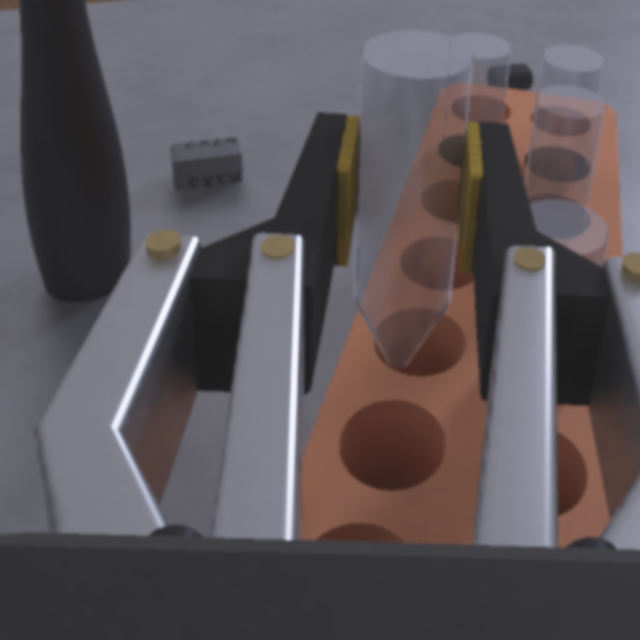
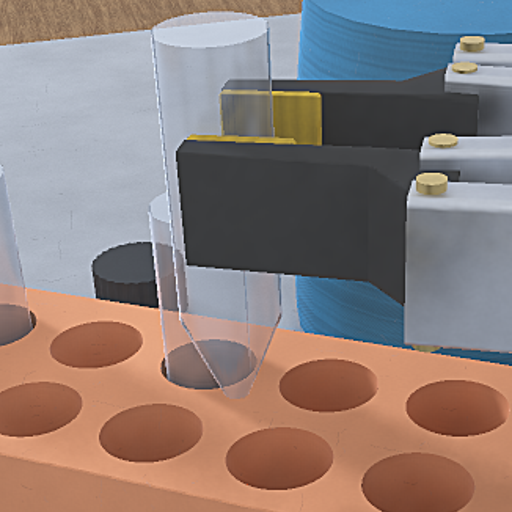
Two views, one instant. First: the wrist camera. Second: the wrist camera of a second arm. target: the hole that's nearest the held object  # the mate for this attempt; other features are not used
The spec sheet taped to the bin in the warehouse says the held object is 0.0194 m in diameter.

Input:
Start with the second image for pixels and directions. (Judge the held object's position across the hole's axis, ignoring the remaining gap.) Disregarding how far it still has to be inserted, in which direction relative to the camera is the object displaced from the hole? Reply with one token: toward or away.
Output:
away
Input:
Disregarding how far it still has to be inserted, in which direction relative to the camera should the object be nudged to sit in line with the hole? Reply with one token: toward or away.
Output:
toward
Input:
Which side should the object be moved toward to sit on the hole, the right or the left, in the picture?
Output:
right
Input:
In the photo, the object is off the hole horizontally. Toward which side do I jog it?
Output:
The right side
